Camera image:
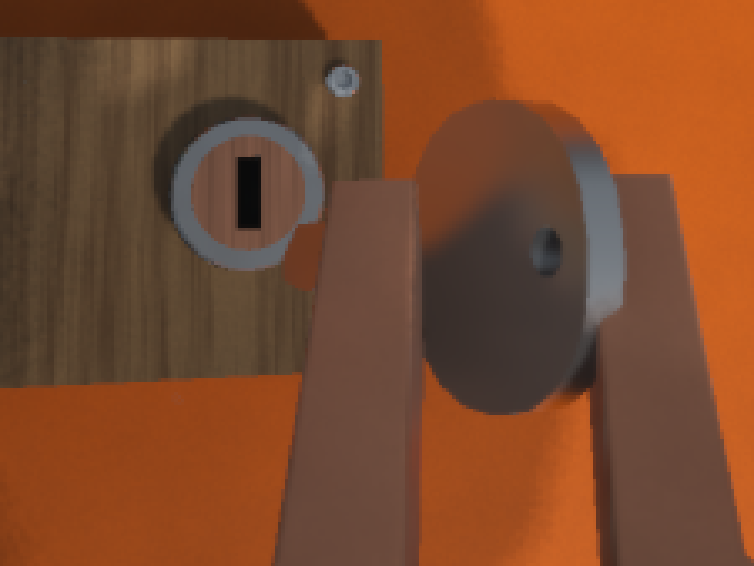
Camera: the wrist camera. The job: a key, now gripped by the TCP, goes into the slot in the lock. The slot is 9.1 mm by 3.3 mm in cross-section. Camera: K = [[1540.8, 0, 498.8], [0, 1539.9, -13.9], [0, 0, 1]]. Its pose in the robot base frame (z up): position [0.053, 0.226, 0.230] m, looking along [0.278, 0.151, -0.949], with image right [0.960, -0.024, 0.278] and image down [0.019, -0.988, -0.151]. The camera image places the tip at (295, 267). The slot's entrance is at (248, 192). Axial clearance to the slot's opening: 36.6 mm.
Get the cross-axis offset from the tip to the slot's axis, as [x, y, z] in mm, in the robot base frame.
[-0.3, 8.5, 0.0]
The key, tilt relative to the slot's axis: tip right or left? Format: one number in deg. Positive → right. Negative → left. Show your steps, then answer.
Tip at (295, 267)
30 mm back along its center line: (460, 257)
If it were straight, that would be at (348, 274)
The difference has a component of 116.4 px right
At about 11.27 px/mm, that's 116.4 / 11.27 = 10.3 mm
Its tail end leans asin(10.3 / 30) = 20° that way, so its tip points left
Answer: -20
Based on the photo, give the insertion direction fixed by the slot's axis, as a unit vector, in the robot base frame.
[0.00, 0.00, -1.00]
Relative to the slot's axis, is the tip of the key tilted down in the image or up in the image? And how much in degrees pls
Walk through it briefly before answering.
Tip at (295, 267)
30 mm back along its center line: (460, 257)
If it were straight, that would be at (348, 274)
The difference has a component of 16.3 px up in the image
At about 11.71 px/mm, that's 16.3 / 11.71 = 1.4 mm
Its tail end leans asin(1.4 / 30) = 3° that way, so its tip points down in the image
Answer: Down, 3°
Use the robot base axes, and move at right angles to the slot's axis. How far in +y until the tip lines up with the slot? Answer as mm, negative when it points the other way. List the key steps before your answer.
Move right ≈ -0.5 mm, along [1.00, -0.02, 0.00]
Move down in the image ≈ -8.5 mm, along [-0.02, -1.00, 0.00]
y: -0.5 × -0.02 + -8.5 × -1.0 = 8.5 mm
Answer: +8.5
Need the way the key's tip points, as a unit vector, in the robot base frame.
[-0.35, -0.04, -0.94]
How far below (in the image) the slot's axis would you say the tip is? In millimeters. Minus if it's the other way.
+8.5
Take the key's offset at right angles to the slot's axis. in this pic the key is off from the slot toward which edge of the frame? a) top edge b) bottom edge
b
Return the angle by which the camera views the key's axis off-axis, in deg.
29°
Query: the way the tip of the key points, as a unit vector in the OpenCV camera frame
[-0.59, 0.17, 0.79]
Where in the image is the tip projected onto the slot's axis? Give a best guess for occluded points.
(292, 184)
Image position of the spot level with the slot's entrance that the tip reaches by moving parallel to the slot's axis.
(251, 260)
